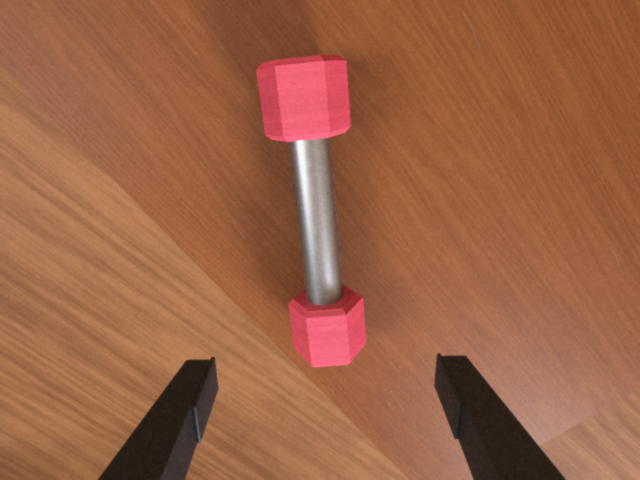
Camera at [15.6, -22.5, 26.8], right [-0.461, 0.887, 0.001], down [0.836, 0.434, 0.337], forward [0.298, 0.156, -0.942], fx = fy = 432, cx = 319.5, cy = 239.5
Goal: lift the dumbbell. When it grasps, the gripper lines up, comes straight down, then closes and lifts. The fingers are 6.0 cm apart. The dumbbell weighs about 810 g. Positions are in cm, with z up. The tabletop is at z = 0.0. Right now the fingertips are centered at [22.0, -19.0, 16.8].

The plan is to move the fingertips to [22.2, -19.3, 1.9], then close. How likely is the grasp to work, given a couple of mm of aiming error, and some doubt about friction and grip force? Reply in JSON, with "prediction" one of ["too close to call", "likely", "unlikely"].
{"prediction": "likely"}

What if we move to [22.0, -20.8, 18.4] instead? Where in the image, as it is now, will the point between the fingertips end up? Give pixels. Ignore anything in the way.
[256, 384]

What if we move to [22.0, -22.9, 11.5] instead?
[231, 242]

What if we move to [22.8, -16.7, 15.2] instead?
[374, 385]

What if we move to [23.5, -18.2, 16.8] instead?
[327, 418]

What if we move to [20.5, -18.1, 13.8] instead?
[369, 290]

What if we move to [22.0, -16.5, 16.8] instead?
[402, 404]

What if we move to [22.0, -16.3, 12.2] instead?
[387, 324]
